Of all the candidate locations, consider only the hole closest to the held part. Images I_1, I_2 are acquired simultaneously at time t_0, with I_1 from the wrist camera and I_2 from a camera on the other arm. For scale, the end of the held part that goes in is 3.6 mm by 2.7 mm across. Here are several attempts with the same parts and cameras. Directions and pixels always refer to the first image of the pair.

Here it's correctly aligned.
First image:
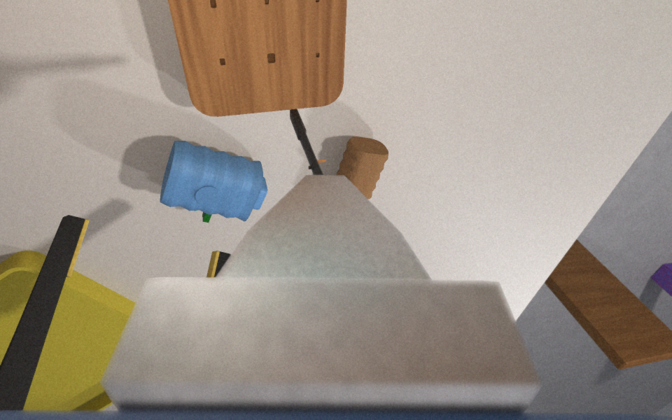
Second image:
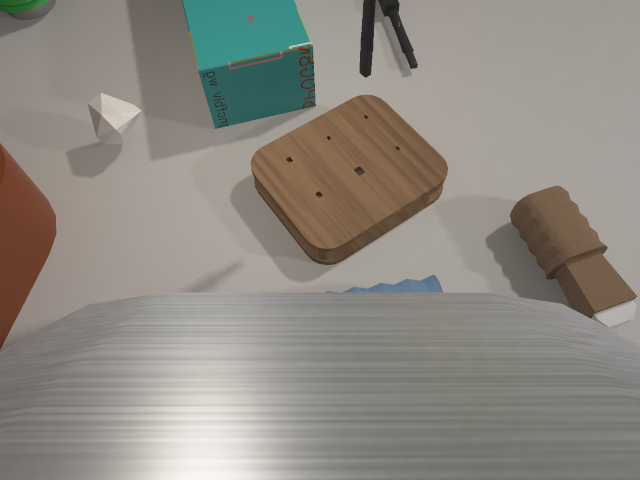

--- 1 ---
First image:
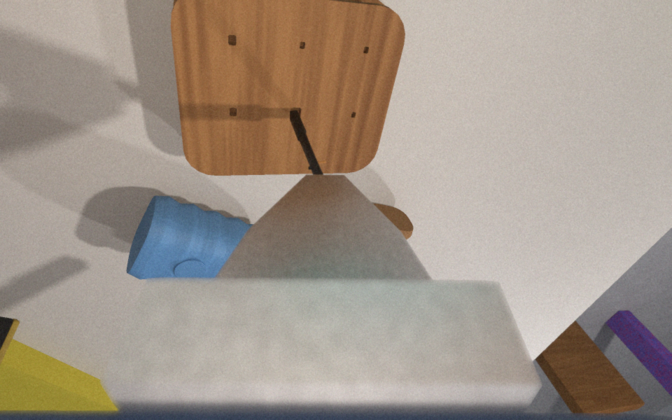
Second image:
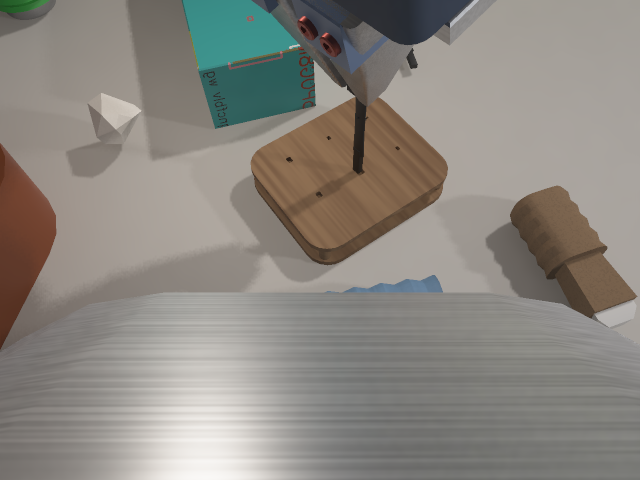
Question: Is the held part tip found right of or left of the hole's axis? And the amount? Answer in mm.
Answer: Left, 0.9 mm
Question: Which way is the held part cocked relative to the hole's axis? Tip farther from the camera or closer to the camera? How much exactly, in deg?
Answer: 0 degrees
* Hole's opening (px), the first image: (295, 113)
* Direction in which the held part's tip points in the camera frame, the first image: [-0.25, -0.63, 0.74]
